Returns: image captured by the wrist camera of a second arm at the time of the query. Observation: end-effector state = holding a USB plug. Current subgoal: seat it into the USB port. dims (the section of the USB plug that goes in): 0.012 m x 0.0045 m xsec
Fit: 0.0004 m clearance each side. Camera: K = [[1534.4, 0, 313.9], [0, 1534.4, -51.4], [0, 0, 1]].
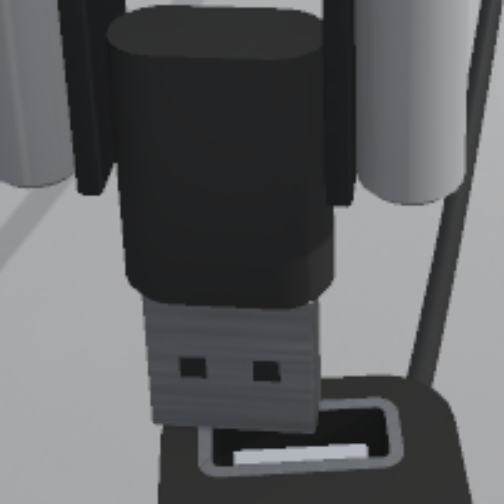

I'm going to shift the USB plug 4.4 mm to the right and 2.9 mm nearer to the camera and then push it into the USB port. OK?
Not yet. Turn the USB plug 9° anticlockwise, as seen from its rear end. Then make that move, and push it straight in.
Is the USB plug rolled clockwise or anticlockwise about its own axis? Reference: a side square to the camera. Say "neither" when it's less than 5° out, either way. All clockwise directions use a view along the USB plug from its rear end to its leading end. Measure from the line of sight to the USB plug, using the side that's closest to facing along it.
clockwise
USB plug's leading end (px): (237, 410)
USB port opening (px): (299, 436)
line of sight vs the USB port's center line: 48°
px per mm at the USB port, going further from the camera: 9.8
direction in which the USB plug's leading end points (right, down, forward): [0.02, 0.91, 0.42]
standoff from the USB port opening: 0.1 mm
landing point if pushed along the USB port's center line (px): (237, 411)
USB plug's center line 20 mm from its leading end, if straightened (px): (225, 181)
